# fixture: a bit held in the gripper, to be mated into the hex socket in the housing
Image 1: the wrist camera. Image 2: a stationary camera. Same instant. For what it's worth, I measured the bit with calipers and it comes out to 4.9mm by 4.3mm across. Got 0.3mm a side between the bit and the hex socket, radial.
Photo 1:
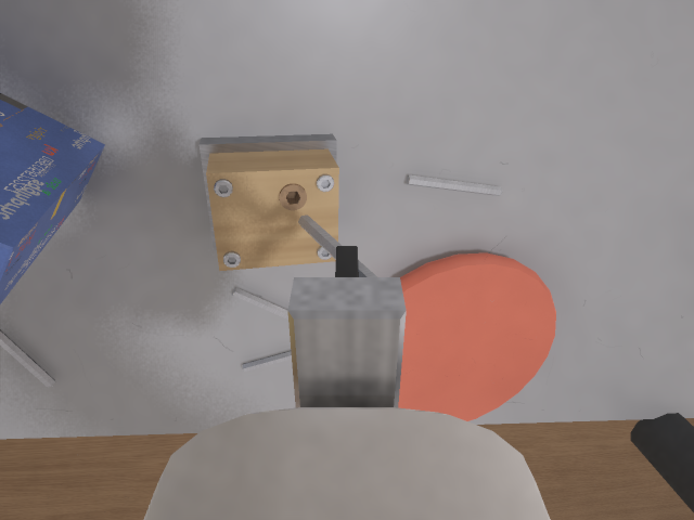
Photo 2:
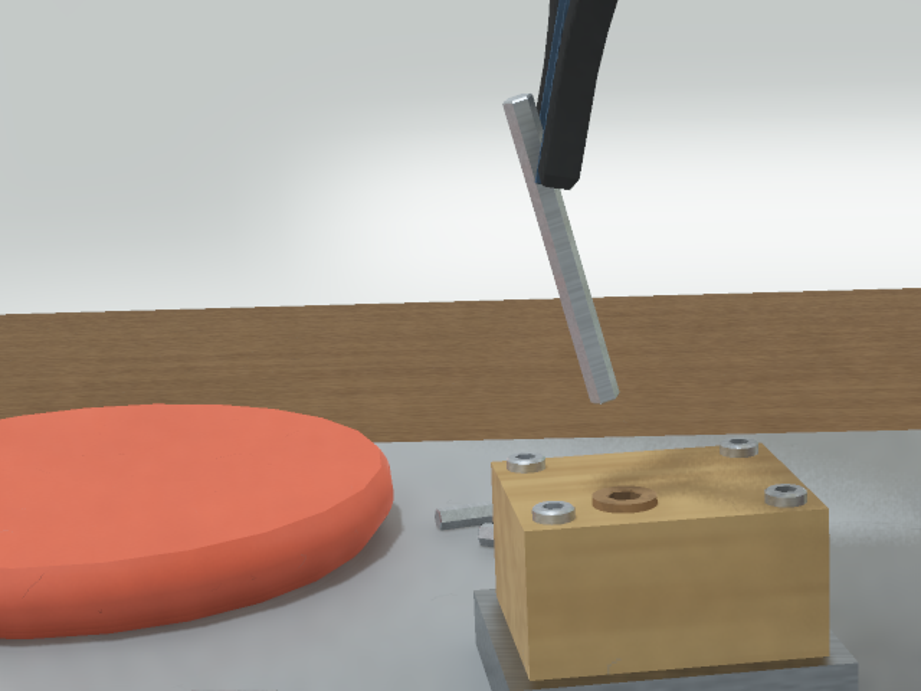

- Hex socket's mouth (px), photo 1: (293, 197)
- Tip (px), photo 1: (304, 220)
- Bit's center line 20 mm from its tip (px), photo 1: (327, 242)
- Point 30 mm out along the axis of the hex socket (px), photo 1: (302, 232)
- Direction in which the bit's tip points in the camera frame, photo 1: [-0.45, -0.41, 0.79]
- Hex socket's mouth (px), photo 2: (624, 495)
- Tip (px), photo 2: (605, 399)
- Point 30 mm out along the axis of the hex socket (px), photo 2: (619, 313)
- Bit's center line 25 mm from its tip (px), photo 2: (563, 254)
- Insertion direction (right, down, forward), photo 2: [0.04, 0.98, 0.21]
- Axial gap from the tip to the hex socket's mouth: 15.5 mm
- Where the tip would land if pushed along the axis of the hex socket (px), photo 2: (608, 491)
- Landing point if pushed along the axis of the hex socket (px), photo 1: (299, 203)
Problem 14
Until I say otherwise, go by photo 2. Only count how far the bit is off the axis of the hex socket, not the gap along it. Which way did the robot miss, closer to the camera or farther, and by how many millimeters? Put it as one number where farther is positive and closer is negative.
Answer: +2.1 mm
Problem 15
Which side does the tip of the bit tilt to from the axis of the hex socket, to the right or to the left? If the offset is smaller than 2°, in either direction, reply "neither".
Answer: Right
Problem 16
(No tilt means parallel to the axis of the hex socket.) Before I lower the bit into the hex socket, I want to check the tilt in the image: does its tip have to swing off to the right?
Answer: No
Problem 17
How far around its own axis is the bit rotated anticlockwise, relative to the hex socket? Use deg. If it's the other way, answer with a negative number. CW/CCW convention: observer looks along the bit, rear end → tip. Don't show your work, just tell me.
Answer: 1
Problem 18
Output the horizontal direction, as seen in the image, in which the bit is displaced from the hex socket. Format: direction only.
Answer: left
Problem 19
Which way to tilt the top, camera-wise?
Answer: Away from the camera.
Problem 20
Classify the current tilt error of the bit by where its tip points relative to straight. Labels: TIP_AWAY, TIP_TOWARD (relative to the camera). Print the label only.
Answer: TIP_AWAY
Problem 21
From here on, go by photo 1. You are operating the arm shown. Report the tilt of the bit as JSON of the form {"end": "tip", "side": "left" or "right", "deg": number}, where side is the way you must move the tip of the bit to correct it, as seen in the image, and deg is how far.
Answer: {"end": "tip", "side": "right", "deg": 15}
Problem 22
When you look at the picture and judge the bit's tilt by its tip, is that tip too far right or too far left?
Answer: The tip is too far left.
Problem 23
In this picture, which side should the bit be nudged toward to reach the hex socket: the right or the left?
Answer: It should be nudged toward the left.
